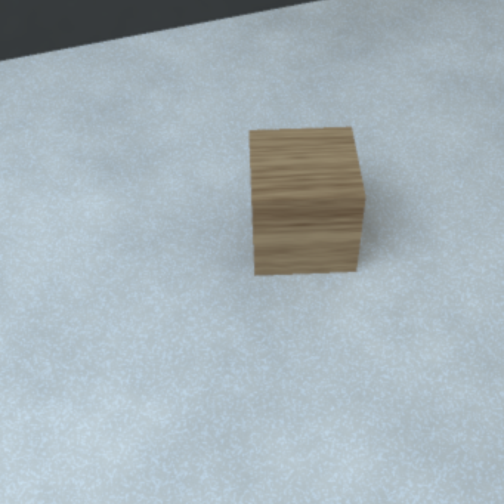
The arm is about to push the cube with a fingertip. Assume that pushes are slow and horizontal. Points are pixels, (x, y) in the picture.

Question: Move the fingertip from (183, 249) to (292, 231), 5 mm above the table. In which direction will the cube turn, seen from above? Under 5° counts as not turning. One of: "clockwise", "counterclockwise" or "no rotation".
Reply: no rotation
